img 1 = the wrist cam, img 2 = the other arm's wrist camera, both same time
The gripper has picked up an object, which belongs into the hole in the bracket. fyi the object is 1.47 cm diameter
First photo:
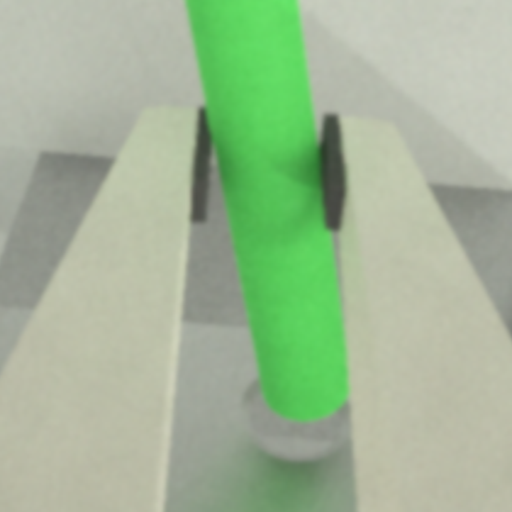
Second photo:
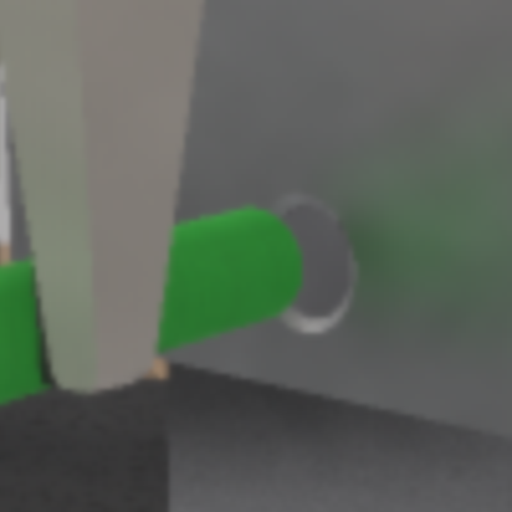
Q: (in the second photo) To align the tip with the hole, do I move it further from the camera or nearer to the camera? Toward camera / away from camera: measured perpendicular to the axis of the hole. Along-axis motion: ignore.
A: nearer
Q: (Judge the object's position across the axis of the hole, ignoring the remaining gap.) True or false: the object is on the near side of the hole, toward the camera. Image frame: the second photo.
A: False
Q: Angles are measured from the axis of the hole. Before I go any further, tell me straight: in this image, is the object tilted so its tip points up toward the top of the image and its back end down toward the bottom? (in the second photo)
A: Yes
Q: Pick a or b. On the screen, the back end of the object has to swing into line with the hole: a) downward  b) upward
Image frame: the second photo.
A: b
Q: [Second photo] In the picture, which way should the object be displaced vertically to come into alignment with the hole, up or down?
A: Down
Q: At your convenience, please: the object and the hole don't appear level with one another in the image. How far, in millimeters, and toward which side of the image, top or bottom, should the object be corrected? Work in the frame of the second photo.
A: Toward the bottom, 1.1 mm
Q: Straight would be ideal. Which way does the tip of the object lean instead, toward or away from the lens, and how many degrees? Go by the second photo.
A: Away from the lens, 12°
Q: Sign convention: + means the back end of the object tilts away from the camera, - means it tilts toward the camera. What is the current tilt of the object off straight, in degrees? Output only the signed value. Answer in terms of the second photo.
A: -12
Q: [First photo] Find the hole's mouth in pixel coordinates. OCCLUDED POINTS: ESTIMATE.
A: [295, 412]
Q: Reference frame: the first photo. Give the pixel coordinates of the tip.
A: [307, 386]
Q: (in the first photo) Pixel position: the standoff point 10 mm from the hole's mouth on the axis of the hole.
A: [301, 370]
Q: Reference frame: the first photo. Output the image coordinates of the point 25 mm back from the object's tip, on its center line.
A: [287, 271]
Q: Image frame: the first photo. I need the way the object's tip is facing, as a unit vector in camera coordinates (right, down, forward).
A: [0.14, 0.88, 0.46]
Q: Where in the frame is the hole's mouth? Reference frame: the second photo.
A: [303, 263]
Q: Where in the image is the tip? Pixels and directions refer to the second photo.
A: [258, 263]
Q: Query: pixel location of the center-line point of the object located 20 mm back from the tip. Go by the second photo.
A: [168, 288]
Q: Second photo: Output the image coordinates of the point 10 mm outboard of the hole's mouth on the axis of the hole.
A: [249, 273]
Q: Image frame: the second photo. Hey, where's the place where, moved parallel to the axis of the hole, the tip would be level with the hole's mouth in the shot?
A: [297, 256]
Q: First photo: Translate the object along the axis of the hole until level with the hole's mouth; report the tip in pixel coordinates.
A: [303, 416]
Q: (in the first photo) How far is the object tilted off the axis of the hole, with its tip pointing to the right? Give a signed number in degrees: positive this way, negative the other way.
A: 12
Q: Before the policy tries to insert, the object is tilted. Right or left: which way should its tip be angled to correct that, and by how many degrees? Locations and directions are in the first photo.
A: Left, 12 degrees
